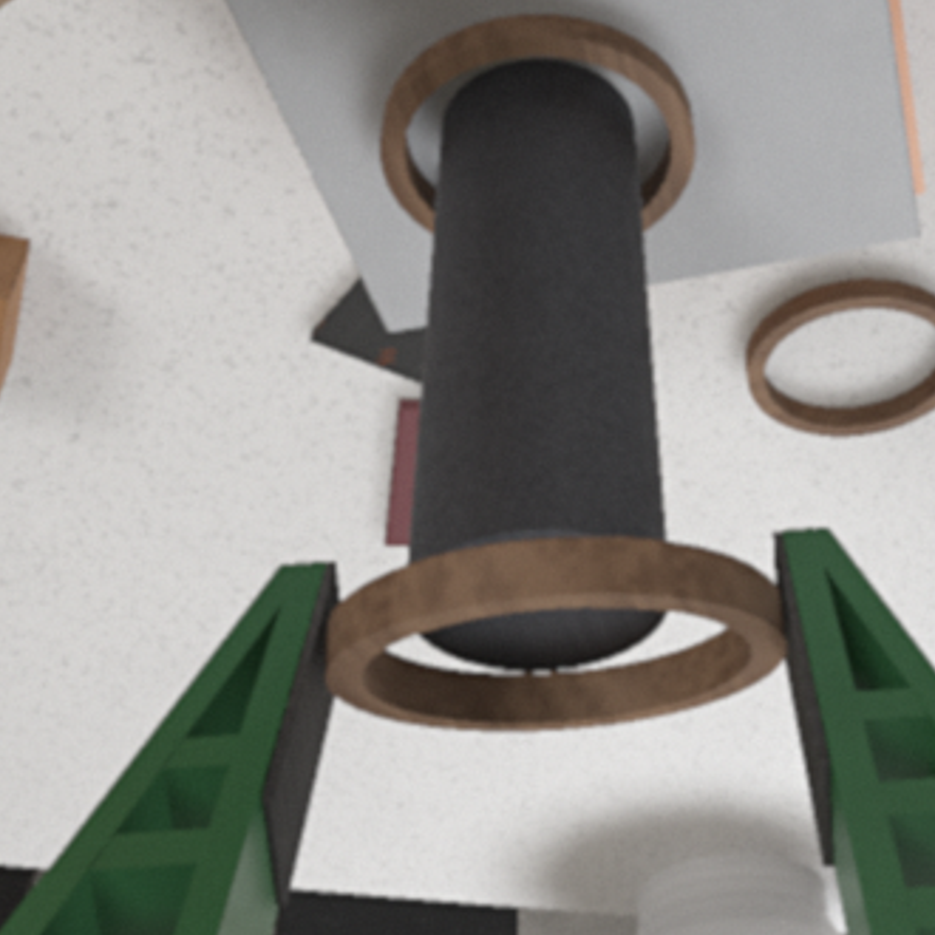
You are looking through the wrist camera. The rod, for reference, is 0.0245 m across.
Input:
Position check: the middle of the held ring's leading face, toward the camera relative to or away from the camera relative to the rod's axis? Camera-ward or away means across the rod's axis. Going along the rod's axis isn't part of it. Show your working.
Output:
Leading end at (556, 616), rod at (538, 604)
Gap along the axis ≈ 4.1 mm
Pushed straight on, it lands at (556, 572)
Its miss has a component of 32.1 px toward the camera
Scale that way ≈ 5.94 px/mm
Offset = 32.1 / 5.94 = 5.4 mm
Final answer: Toward
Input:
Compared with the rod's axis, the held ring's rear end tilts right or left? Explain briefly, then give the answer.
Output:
Leading end at (556, 616)
10 mm back along its center line: (561, 744)
If it were straight, that would be at (557, 735)
The difference has a component of 3.6 px right
At about 12.17 px/mm, that's 3.6 / 12.17 = 0.3 mm
Its rear end leans asin(0.3 / 10) = 2° that way, so its leading end points left
Final answer: Right
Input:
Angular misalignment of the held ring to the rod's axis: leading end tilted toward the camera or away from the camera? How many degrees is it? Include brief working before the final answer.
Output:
If it were straight, the held ring would be seen about 62° from end-on
It's seen about 73° from end-on
Its rear end leans 73 - 62 = 11° away from the camera, so its leading end points toward the camera
Final answer: Toward, 11°
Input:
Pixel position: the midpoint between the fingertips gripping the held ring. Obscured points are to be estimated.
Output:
(558, 590)
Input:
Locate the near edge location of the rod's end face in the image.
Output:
(537, 530)
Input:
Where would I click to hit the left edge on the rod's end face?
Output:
(404, 608)
